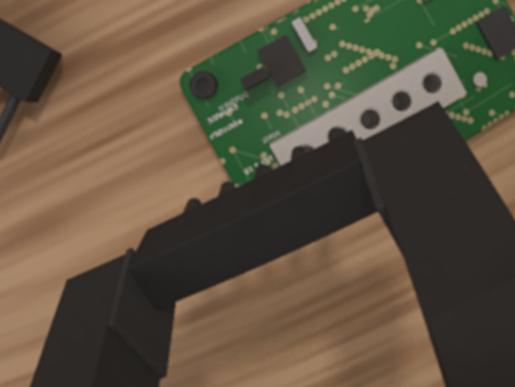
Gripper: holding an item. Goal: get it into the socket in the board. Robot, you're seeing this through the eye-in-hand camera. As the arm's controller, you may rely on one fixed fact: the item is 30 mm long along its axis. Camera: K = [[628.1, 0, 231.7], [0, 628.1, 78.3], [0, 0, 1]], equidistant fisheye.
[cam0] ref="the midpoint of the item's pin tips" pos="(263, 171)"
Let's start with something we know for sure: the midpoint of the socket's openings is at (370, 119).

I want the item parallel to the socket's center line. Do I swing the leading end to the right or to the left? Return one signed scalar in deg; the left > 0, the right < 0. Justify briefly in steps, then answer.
Leading end at (263, 171)
30 mm back along its center line: (251, 242)
If it were straight, that would be at (259, 187)
The difference has a component of 8.8 px to the left
At about 6.63 px/mm, that's 8.8 / 6.63 = 1.3 mm
Its rear end leans asin(1.3 / 30) = 2° that way, so its leading end points to the right
So: 2
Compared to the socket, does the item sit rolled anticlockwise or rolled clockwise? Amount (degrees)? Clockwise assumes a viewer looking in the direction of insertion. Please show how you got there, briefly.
Across its leading end, its midline runs from (188, 207) to (342, 131)
Matched to the socket, that would run from (188, 208) to (342, 130)
So it's rolled about 1° clockwise
So: 1 deg clockwise
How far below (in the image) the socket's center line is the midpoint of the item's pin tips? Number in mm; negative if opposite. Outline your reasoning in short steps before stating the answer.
Leading end at (263, 171), socket at (370, 119)
Gap along the axis ≈ 11.3 mm
Pushed straight in, it lands at (264, 166)
Its miss has a component of 46.6 px toward the bottom of the picture
Scale that way ≈ 4.65 px/mm
Offset = 46.6 / 4.65 = 10.0 mm
So: 10.0
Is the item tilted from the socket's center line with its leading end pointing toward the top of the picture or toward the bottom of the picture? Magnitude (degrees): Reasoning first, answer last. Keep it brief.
Leading end at (263, 171)
30 mm back along its center line: (251, 242)
If it were straight, that would be at (259, 187)
The difference has a component of 56.0 px toward the bottom of the picture
At about 6.51 px/mm, that's 56.0 / 6.51 = 8.6 mm
Its rear end leans asin(8.6 / 30) = 17° that way, so its leading end points toward the top of the picture
So: 17 deg up
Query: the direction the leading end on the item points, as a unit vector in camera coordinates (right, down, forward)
[0.11, -0.23, 0.97]
